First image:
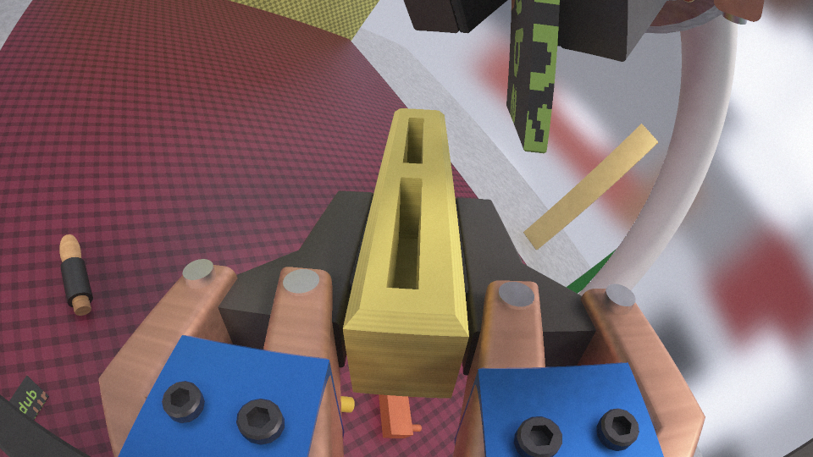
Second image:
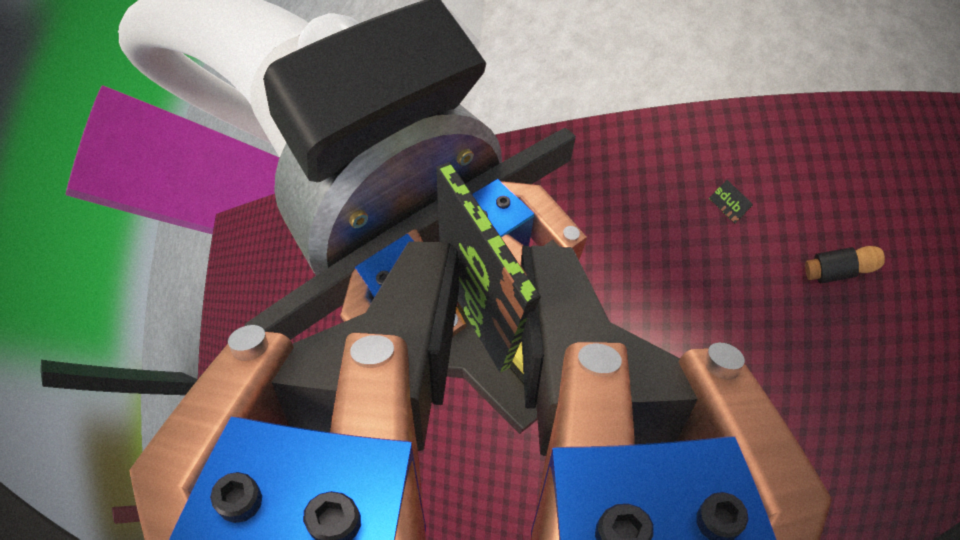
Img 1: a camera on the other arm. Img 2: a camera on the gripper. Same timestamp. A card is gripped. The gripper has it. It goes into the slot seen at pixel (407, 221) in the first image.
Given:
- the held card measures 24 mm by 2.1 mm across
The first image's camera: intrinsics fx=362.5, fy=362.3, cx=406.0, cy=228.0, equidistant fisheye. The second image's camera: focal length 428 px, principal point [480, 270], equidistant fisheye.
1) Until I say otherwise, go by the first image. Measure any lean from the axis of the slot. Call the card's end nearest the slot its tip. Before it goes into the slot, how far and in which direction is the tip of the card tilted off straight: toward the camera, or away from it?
7° toward the camera

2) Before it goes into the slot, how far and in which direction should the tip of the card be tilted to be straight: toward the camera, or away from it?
7° away from the camera

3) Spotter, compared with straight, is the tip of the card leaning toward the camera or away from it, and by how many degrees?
Toward the camera, 7°

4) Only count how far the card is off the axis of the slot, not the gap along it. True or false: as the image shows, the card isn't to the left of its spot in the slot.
True

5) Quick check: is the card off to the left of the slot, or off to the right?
It's off to the right.

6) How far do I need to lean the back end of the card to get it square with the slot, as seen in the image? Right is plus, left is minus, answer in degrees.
4°

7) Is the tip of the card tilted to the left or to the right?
The tip is tilted to the right.
